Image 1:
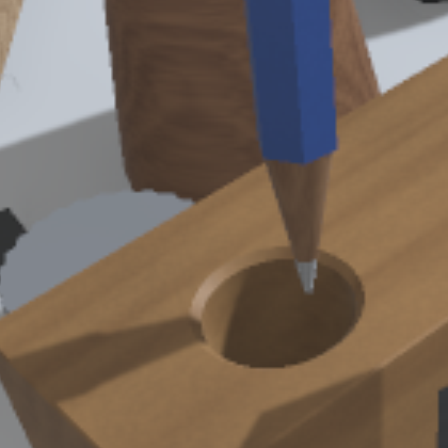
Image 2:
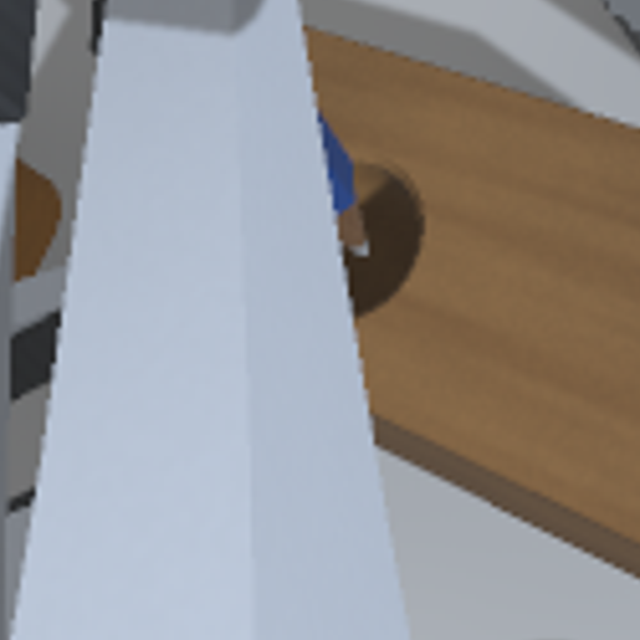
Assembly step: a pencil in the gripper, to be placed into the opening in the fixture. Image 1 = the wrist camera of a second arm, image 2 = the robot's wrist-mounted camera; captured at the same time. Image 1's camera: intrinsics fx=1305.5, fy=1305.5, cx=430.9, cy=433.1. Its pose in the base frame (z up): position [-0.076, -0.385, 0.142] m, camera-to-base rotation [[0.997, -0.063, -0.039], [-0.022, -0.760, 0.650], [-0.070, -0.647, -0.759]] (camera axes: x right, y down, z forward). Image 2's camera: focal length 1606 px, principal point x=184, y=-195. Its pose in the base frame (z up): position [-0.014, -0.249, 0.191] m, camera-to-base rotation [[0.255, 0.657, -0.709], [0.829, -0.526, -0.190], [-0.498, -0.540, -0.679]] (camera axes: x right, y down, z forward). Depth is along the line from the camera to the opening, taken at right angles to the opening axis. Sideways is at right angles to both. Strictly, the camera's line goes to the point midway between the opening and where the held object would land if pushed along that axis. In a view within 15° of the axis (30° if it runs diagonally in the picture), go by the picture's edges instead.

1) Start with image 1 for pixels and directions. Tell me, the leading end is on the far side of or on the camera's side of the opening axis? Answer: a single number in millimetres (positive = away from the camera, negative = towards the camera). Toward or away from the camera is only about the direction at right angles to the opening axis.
1
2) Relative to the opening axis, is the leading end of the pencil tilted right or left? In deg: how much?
6 degrees left
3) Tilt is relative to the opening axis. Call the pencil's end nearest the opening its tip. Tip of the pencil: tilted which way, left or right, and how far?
6° to the left
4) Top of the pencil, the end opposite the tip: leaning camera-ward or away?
Away
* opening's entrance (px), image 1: x=277, y=304
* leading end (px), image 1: x=308, y=290
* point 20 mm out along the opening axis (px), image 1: x=241, y=143
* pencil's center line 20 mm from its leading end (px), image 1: x=294, y=109
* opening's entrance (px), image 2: x=341, y=233
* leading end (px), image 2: x=364, y=252
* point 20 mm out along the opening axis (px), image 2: x=246, y=155
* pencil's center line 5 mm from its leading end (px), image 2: x=350, y=234
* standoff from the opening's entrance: 0 mm
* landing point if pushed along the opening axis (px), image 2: x=365, y=253
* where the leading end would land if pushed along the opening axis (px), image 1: x=308, y=292
